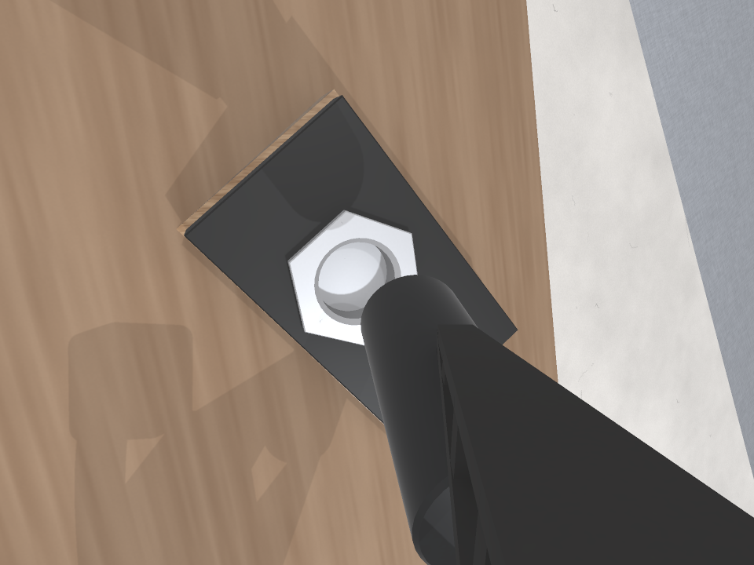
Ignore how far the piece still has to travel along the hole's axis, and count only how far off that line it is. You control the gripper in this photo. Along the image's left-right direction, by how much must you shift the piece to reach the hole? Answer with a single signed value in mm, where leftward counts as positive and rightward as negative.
+3.2 mm

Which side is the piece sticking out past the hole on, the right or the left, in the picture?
right

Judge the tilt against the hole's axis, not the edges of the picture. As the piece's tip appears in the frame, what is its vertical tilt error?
Tip tilted up

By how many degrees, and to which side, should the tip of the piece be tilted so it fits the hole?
9° to the left
